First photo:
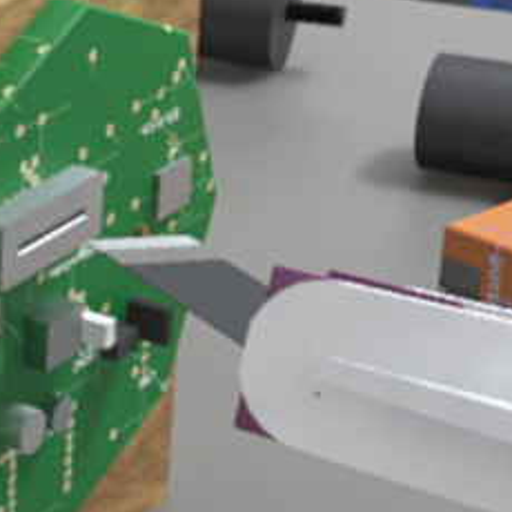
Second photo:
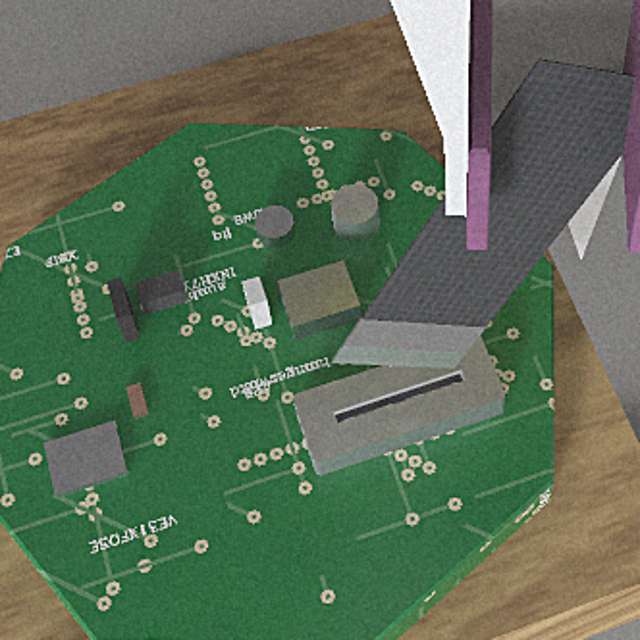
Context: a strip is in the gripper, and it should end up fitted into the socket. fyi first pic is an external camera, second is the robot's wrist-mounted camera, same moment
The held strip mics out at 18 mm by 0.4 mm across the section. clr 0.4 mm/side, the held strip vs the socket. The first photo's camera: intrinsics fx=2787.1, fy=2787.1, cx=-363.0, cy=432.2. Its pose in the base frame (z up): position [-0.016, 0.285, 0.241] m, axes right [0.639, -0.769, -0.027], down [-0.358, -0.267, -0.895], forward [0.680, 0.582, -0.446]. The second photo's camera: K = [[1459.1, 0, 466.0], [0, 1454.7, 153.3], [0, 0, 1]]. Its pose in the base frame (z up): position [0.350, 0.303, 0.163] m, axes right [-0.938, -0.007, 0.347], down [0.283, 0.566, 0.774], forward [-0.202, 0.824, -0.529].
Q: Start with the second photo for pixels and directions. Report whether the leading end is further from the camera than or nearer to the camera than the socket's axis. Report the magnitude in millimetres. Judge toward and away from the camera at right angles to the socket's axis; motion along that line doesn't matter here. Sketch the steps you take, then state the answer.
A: The second photo: leading end at (394, 364), socket at (399, 396)
The first photo: leading end at (137, 239), socket at (53, 230)
Let g be the gap along the axis, d the offset away from the second photo's camera, and s the offset to the right in the second photo
s ≈ -0.4 mm
In the second photo it looks 4.3 mm out along the axis: 0.42 g + 0.91 d = 4.3
In the first photo it looks 12.4 mm out along the axis: 0.88 g + 0.09 d - 0.47 s = 12.4
Solving: g = 14.1 mm, d = -1.8 mm
Final answer: Nearer, 1.8 mm
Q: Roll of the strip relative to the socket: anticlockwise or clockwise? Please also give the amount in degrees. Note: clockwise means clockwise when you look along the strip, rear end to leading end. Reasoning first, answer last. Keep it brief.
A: Across its leading end, its midline runs from (334, 361) to (451, 367)
Matched to the socket, that would run from (336, 369) to (448, 359)
So it's rolled about 8° clockwise
Final answer: Clockwise, 8°
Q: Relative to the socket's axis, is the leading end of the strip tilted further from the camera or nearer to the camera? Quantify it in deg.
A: Nearer, 8°
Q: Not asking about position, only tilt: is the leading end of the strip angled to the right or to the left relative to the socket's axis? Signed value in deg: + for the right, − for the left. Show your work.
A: Leading end at (394, 364)
50 mm back along its center line: (574, 119)
If it were straight, that would be at (377, 151)
The difference has a component of 203.2 px to the right
At about 9.25 px/mm, that's 203.2 / 9.25 = 22.0 mm
Its rear end leans asin(22.0 / 50) = 26° that way, so its leading end points to the left
Final answer: -26
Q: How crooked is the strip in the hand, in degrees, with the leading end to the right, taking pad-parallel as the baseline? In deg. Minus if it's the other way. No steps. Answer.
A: -25
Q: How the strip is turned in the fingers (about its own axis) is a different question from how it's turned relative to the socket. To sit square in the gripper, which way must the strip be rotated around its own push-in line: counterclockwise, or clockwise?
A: It must be rotated clockwise, by 16 degrees.
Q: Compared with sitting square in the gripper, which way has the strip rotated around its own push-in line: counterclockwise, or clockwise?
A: It has rotated counterclockwise, by 16 degrees.
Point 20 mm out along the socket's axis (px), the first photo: (168, 260)
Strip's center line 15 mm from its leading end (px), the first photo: (192, 275)
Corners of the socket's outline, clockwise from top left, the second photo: (334, 413), (460, 372), (462, 379), (337, 421)
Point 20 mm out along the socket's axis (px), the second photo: (394, 330)
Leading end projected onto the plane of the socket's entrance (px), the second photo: (397, 409)
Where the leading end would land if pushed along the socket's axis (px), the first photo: (56, 218)
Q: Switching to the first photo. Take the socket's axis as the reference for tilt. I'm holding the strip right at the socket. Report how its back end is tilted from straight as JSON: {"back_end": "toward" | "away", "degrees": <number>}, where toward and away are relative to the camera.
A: {"back_end": "toward", "degrees": 25}
